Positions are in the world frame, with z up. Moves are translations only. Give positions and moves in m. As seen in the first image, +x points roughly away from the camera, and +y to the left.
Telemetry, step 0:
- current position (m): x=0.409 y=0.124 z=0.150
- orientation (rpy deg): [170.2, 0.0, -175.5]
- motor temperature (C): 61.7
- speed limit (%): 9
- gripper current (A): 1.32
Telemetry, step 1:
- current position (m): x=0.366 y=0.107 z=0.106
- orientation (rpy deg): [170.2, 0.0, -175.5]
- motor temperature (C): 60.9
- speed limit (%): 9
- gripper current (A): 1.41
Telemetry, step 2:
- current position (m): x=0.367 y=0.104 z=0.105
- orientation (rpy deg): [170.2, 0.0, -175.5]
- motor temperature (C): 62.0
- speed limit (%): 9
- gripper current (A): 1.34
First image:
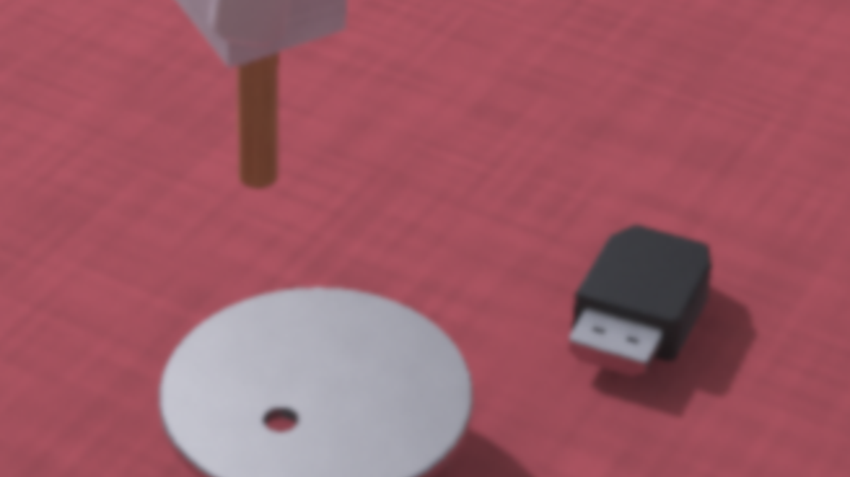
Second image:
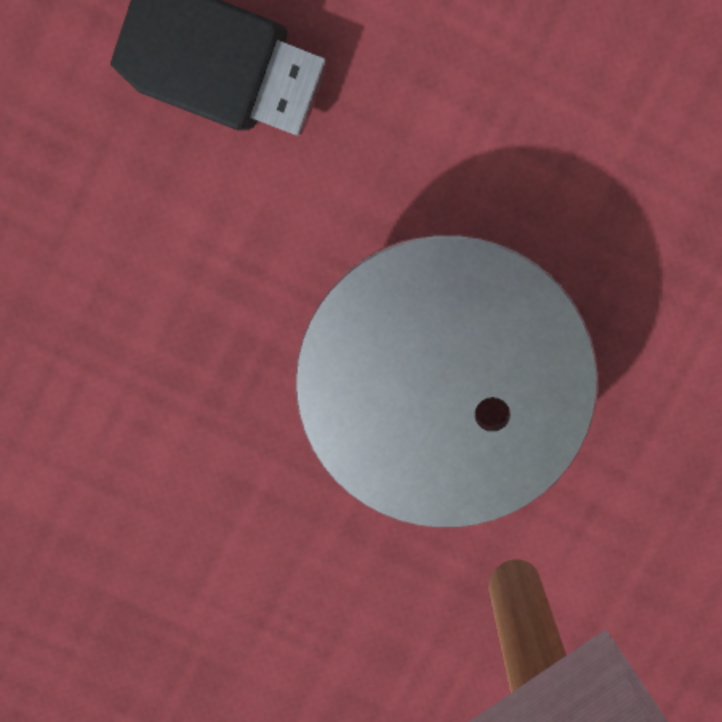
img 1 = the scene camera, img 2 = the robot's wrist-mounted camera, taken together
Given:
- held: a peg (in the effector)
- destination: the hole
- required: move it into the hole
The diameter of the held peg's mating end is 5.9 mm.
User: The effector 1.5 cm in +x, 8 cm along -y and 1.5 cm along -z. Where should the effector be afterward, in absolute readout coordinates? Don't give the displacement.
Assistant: x=0.382 y=0.024 z=0.090
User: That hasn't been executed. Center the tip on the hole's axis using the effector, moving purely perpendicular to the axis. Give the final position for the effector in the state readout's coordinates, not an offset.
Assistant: x=0.368 y=0.102 z=0.105
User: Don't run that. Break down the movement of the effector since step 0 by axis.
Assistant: x=-0.042 y=-0.020 z=-0.045
